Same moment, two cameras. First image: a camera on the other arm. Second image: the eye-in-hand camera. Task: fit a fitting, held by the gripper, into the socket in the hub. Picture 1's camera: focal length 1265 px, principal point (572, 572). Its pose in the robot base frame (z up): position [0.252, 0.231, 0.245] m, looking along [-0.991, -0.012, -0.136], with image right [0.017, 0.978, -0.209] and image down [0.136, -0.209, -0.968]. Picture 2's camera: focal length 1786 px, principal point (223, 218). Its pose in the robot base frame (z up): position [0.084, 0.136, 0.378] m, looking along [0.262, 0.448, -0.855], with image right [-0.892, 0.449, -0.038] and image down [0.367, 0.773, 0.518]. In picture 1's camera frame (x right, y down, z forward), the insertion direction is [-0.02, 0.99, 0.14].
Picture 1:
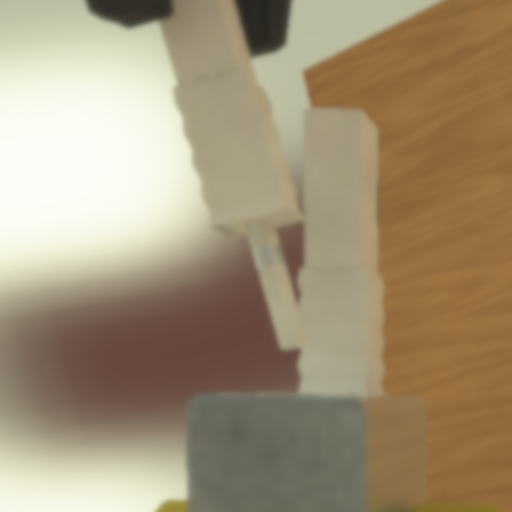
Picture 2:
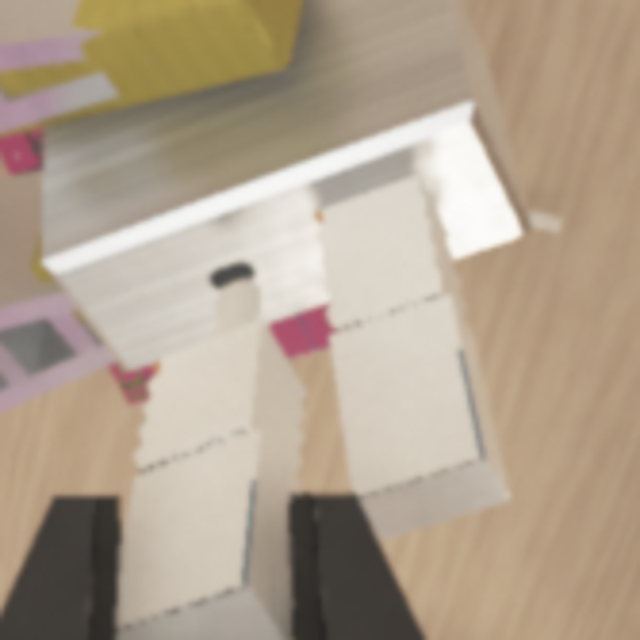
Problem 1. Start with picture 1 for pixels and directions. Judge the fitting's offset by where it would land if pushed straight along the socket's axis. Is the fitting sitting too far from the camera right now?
Yes

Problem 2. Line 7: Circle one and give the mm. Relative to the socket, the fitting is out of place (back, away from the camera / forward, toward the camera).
Back, away from the camera, 2 mm

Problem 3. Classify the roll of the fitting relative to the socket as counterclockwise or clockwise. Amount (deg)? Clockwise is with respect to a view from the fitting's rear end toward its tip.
counterclockwise, 4°

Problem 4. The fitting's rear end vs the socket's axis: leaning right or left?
left

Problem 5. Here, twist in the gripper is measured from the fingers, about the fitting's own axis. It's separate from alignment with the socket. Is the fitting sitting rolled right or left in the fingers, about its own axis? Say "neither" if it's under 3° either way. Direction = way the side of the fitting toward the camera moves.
right

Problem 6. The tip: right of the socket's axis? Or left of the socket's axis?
left
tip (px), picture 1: (294, 346)
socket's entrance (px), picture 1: (314, 395)
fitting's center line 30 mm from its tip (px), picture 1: (206, 39)
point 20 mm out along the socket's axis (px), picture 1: (313, 186)
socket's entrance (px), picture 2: (232, 276)
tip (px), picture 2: (239, 294)
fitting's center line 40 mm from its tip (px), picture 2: (199, 624)
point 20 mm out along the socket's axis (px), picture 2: (248, 457)
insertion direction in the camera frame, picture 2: [-0.06, -0.69, 0.72]
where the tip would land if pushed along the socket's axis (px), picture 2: (236, 254)
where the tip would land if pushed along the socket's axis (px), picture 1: (295, 394)
